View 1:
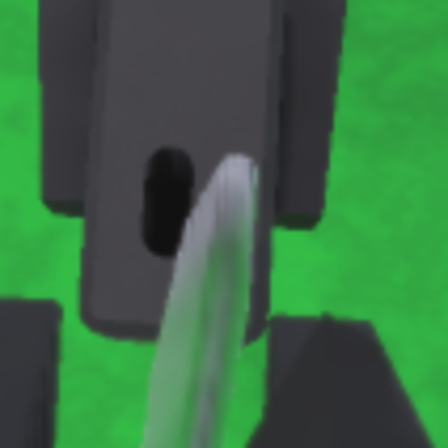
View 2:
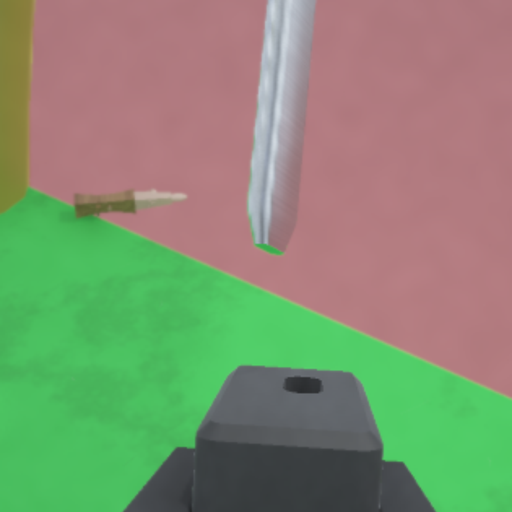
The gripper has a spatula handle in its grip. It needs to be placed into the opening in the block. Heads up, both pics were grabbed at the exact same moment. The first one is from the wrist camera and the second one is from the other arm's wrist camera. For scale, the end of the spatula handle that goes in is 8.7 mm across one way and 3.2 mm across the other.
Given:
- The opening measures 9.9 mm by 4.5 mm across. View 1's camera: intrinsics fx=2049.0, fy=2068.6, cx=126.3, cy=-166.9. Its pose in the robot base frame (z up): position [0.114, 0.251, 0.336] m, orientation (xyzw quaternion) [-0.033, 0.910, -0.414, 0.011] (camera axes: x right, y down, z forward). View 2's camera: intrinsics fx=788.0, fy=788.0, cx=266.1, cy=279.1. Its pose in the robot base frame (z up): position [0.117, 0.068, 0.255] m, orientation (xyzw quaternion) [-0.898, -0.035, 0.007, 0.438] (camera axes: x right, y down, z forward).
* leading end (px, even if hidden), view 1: [222, 193]
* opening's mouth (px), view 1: [167, 201]
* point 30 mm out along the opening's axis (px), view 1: [162, 170]
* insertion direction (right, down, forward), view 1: [0.03, 0.25, 0.97]
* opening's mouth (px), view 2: [303, 384]
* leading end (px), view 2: [269, 249]
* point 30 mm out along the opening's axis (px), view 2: [318, 123]
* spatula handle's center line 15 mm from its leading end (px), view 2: [280, 127]
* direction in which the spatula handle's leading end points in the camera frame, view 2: [-0.09, 0.98, -0.20]
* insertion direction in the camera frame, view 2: [-0.05, 1.00, 0.06]
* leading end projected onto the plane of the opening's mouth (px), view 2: [262, 381]
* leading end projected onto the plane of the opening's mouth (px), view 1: [220, 207]
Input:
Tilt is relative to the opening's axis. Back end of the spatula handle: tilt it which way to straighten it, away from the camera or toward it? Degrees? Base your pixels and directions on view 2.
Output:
Toward the camera, 15°
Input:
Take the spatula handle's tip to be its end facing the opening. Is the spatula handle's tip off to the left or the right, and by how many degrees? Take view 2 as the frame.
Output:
The left, 2°
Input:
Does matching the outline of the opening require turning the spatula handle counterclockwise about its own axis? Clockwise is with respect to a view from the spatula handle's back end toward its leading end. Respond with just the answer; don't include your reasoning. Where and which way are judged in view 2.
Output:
yes
